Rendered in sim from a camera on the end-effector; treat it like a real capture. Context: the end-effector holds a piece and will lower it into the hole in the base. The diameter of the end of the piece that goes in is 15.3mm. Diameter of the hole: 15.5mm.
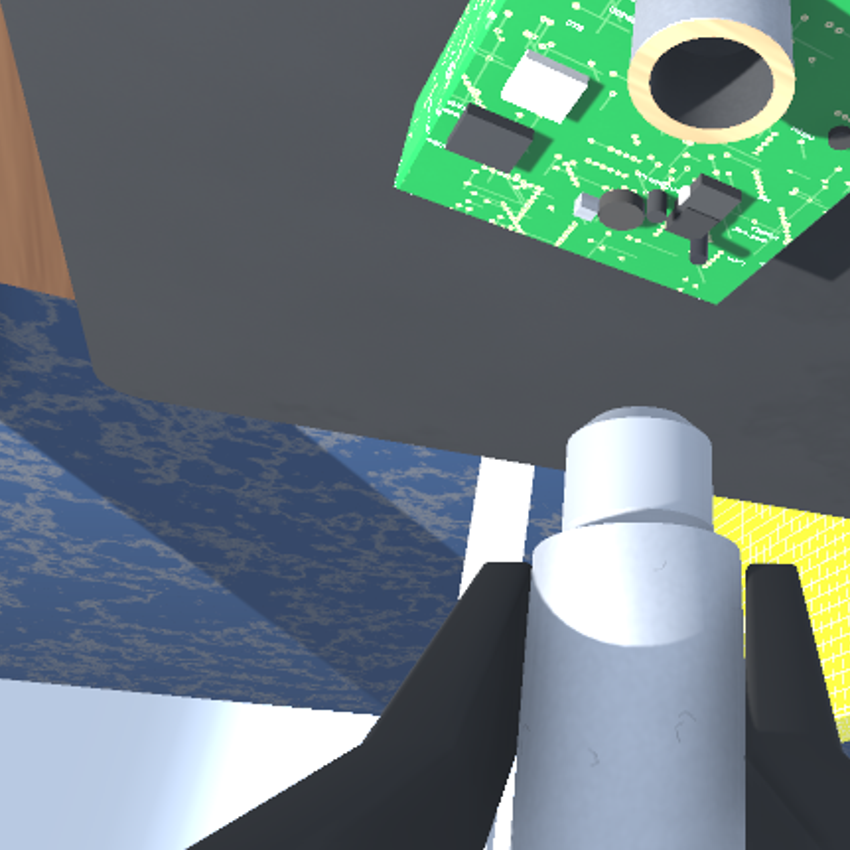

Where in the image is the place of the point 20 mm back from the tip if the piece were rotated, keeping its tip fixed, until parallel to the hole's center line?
[628, 617]
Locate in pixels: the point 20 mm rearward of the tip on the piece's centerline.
[636, 618]
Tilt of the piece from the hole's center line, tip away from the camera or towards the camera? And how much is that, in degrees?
1.4° towards
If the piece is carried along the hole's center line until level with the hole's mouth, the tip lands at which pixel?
[657, 142]
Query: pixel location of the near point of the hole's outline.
[714, 36]
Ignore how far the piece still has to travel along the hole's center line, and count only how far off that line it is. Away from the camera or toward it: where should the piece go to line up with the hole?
Toward it
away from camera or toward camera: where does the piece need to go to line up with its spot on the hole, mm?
toward camera, 10.6 mm
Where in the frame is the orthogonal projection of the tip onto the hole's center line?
[706, 382]
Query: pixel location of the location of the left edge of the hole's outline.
[649, 82]
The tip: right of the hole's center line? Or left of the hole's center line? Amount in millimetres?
6.7 mm left
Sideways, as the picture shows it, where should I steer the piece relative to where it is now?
Further right
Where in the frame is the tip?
[640, 428]
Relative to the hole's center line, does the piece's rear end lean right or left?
right
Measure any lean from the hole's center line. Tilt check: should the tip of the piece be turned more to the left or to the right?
right
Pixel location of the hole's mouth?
[711, 85]
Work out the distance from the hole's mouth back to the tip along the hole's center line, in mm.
42.0
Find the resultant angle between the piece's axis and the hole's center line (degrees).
2.5
